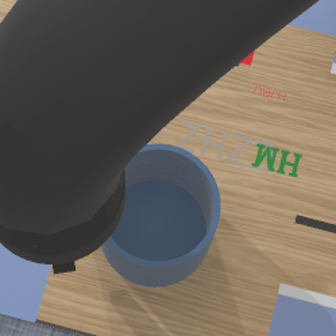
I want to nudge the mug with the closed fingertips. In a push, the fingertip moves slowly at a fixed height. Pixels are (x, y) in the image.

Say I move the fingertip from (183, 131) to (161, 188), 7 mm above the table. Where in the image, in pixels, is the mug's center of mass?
(148, 213)

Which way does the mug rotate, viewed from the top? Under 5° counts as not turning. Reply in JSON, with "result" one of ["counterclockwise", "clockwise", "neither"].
{"result": "neither"}
